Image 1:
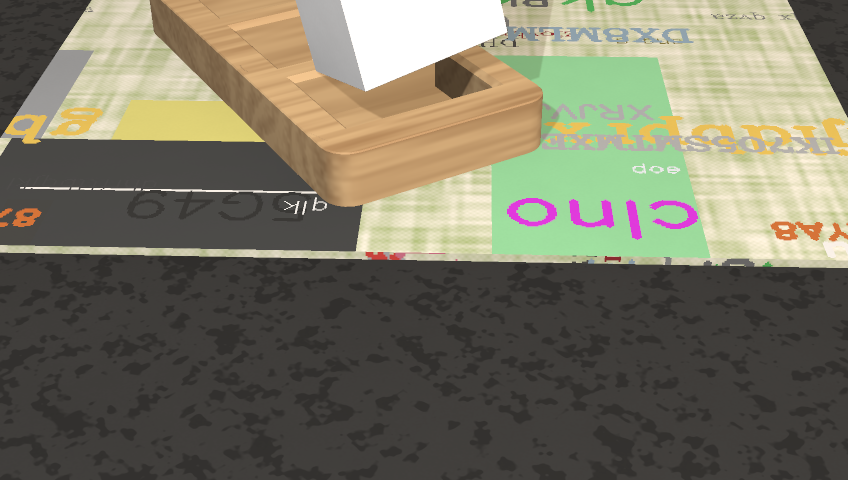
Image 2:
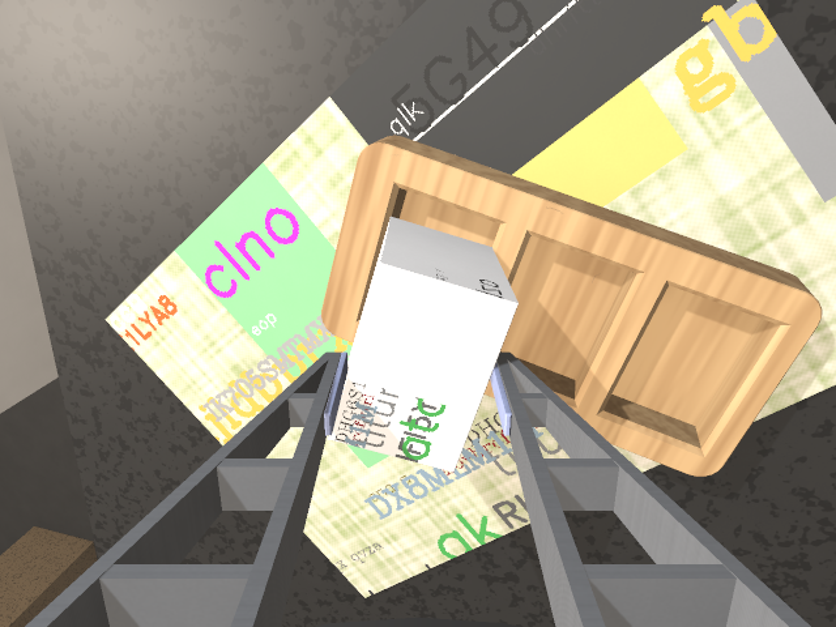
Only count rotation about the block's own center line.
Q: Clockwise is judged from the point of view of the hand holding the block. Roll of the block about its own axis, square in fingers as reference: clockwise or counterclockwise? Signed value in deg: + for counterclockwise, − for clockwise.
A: -17
